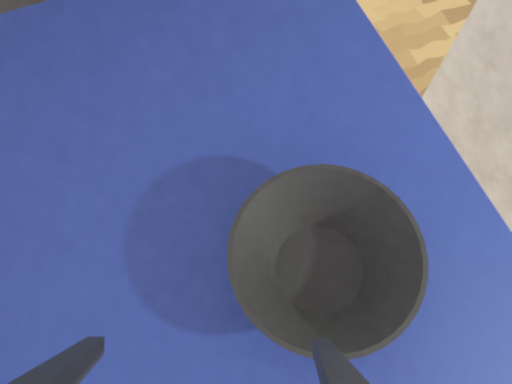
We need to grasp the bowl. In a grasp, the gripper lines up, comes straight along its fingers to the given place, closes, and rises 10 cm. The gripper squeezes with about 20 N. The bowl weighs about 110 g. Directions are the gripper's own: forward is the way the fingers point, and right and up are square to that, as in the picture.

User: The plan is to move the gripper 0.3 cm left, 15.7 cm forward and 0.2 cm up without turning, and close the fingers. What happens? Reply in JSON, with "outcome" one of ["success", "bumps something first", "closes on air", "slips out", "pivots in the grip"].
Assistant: {"outcome": "pivots in the grip"}

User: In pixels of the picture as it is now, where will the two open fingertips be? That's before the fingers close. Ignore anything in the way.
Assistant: (183, 257) and (282, 257)

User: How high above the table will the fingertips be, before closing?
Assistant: 2.7 cm

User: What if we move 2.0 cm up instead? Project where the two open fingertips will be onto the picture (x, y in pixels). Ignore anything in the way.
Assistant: (104, 284) and (313, 286)

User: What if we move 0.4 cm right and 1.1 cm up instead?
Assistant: (115, 311) and (323, 313)

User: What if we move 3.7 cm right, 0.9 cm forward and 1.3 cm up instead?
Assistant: (217, 299) and (415, 300)

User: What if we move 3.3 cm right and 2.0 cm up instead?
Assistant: (201, 285) and (411, 286)

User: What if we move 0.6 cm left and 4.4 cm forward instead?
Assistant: (127, 306) and (286, 307)

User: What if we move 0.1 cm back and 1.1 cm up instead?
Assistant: (102, 313) and (313, 315)

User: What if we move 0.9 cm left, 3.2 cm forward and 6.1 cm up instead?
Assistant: (110, 166) and (282, 167)

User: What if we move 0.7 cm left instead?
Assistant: (83, 344) and (291, 346)
